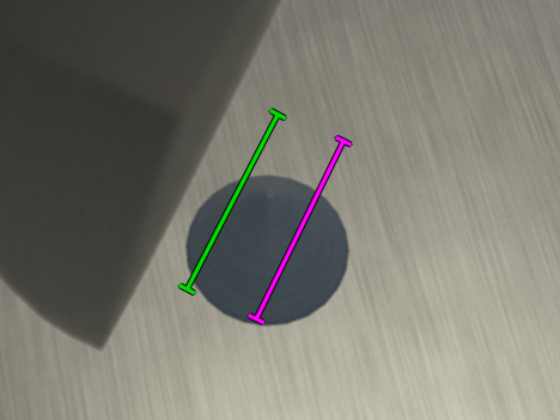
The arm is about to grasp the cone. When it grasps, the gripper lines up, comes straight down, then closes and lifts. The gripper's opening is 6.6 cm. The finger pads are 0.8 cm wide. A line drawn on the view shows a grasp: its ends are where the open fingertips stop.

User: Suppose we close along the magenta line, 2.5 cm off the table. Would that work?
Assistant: No.
